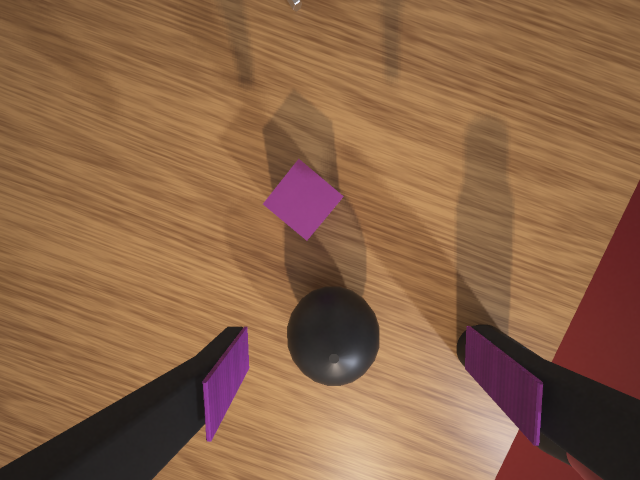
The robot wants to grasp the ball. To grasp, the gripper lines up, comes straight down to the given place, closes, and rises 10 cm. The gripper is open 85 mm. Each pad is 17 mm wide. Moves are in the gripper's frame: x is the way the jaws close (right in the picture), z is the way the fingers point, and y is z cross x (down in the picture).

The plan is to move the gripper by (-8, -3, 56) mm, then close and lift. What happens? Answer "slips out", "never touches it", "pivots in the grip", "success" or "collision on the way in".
slips out

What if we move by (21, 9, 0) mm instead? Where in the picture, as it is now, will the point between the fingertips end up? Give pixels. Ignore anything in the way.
(408, 369)

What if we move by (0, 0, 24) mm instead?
(350, 322)

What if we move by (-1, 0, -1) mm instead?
(353, 348)

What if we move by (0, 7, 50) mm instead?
(346, 315)
